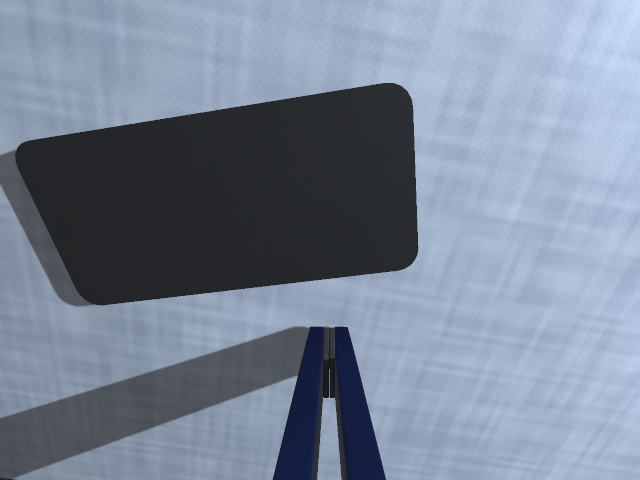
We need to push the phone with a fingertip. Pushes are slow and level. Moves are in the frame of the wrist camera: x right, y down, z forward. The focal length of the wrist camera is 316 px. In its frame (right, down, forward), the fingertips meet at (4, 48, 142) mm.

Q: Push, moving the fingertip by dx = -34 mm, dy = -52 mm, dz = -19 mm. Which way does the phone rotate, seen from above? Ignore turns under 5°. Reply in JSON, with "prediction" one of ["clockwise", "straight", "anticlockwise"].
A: {"prediction": "straight"}
